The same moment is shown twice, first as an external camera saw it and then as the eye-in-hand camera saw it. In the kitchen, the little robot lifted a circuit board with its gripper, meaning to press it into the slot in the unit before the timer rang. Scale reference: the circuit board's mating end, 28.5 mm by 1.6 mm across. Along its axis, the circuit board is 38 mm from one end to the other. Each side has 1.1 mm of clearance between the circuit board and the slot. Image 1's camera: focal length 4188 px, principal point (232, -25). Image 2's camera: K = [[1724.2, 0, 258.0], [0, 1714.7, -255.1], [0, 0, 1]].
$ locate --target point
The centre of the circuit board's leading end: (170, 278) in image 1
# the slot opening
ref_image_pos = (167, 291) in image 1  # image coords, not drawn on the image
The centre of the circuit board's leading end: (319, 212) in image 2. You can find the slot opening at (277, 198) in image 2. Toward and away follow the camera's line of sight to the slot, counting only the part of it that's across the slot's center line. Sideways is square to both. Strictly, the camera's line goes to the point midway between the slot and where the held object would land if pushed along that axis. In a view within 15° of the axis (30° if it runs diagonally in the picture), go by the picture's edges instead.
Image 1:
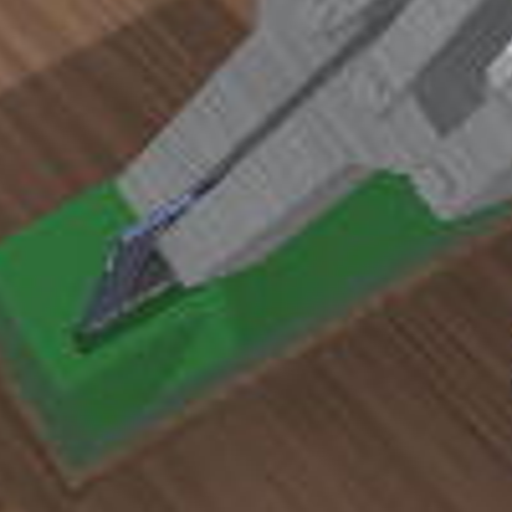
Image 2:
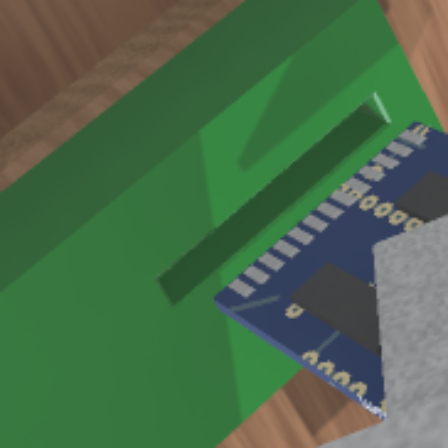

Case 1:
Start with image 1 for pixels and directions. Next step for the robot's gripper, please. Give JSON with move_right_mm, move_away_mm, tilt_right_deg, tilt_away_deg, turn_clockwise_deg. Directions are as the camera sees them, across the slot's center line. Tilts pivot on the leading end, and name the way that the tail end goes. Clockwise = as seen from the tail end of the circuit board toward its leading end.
{"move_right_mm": 0.3, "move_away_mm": 0.7, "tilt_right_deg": 0, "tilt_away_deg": 0, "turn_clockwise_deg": 0}
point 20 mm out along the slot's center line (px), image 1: (188, 245)
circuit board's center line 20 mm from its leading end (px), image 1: (191, 232)
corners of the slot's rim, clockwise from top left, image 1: (68, 333), (250, 227), (265, 250), (83, 356)
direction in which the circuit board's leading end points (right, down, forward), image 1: [-0.15, 0.38, 0.91]
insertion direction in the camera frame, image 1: [-0.15, 0.38, 0.91]
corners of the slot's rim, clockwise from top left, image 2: (158, 279), (374, 95), (388, 123), (175, 307)
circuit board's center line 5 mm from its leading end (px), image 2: (346, 226)
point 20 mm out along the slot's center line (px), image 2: (385, 256)
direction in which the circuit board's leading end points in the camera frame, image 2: [-0.51, -0.05, 0.86]
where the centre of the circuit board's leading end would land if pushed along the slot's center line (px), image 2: (282, 192)
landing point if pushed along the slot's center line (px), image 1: (163, 295)
